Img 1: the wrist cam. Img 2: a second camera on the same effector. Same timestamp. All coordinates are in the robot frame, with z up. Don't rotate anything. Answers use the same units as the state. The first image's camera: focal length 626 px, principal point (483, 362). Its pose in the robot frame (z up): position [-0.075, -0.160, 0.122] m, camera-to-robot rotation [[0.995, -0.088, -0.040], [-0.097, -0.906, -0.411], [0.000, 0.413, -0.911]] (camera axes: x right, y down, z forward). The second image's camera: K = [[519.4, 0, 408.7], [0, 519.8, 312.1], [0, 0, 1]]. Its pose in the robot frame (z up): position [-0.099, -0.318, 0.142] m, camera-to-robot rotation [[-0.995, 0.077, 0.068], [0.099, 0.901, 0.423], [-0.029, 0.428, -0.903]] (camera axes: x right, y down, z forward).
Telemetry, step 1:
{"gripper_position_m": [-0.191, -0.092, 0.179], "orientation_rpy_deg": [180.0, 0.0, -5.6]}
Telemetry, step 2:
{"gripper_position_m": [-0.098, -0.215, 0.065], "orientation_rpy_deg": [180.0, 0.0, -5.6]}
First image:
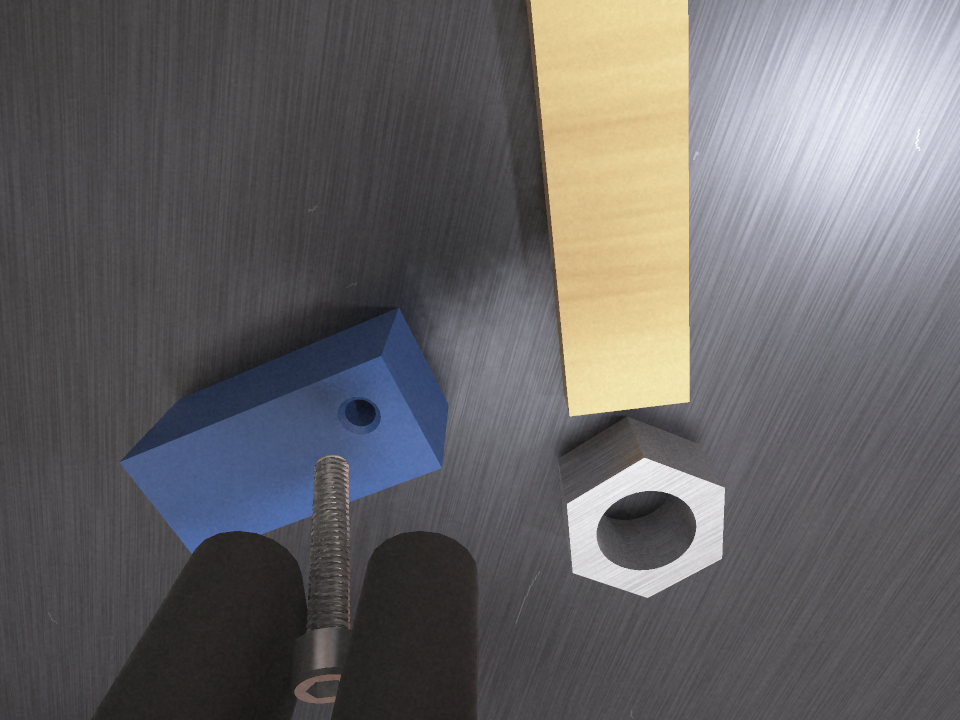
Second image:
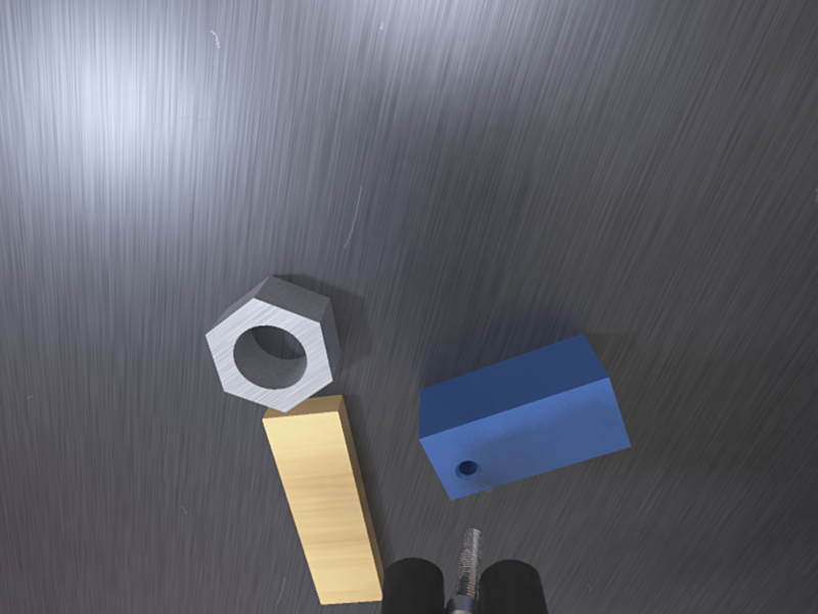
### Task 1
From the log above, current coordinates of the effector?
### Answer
[-0.098, -0.215, 0.065]

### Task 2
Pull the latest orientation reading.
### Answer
[180.0, 0.0, -5.6]

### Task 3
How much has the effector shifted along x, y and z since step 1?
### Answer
[0.093, -0.123, -0.114]

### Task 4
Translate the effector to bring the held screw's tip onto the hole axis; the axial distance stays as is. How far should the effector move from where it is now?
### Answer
[0.000, -0.003, 0.000]
